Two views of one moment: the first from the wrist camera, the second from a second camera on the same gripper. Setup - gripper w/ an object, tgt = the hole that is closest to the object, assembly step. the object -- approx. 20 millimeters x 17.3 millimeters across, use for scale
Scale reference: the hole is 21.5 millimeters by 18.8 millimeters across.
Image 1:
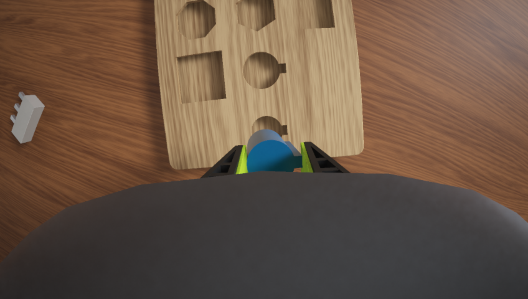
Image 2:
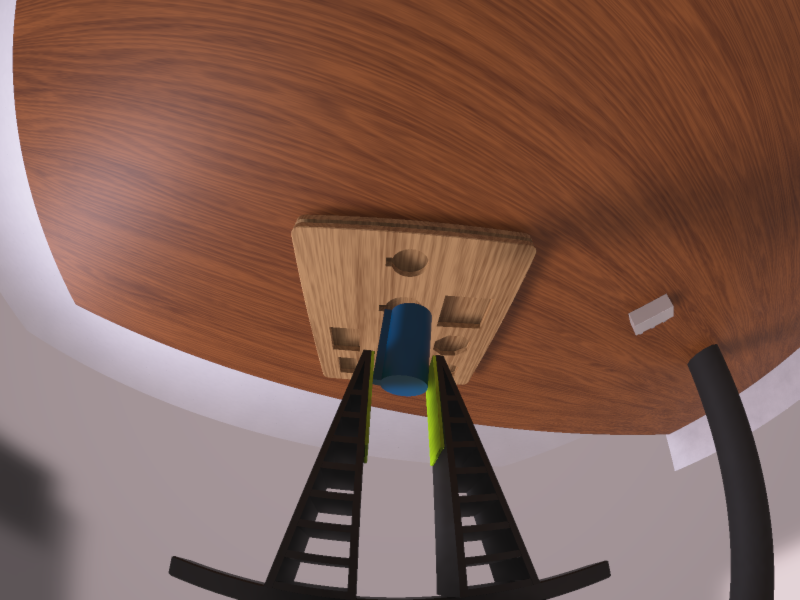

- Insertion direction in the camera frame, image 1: [0.04, -0.19, 0.98]

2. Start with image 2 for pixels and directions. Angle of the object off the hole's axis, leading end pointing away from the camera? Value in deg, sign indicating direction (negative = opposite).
0
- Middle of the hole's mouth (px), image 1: (266, 131)
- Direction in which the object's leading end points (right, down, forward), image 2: [0.11, -0.74, 0.66]
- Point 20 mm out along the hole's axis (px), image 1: (265, 136)
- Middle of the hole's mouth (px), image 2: (410, 263)

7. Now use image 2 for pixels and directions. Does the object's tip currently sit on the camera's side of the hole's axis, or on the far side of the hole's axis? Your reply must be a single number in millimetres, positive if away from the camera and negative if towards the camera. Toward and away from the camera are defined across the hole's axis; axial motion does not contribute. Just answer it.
-2.5

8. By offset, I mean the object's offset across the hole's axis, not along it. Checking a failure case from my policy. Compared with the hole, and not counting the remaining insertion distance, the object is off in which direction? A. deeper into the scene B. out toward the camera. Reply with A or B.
B
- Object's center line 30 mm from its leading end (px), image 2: (404, 380)
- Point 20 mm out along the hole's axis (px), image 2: (410, 293)
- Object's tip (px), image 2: (411, 316)
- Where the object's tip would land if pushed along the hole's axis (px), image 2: (410, 259)

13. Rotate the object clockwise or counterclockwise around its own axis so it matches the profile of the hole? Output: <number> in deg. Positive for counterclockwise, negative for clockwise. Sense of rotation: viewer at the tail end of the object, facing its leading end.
2
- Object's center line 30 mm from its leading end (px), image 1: (270, 162)

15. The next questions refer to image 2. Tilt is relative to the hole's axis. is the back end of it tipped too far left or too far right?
left

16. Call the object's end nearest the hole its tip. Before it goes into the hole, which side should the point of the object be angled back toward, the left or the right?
It should be angled back toward the left.
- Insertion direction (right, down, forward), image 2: [0.02, -0.75, 0.66]
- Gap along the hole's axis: 35.5 mm
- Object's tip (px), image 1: (265, 147)
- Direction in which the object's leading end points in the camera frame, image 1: [-0.05, -0.18, 0.98]
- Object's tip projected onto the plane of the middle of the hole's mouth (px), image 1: (266, 136)
